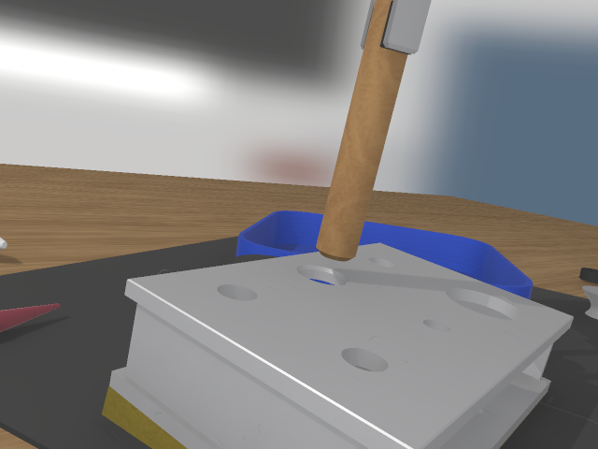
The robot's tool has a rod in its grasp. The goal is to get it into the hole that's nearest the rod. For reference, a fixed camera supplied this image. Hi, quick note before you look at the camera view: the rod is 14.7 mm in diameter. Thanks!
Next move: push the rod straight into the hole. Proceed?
Not yet. Move the rod 0.23 cm left and 0.34 cm toward the camera. Then guide it straight in.
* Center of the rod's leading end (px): (334, 256)
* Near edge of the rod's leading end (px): (333, 259)
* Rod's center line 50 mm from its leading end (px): (369, 118)
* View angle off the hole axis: 73 degrees
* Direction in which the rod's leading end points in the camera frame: [-0.22, 0.95, 0.22]
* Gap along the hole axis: 0.68 cm
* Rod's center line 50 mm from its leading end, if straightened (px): (368, 118)
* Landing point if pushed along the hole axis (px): (330, 273)
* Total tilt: 0 degrees
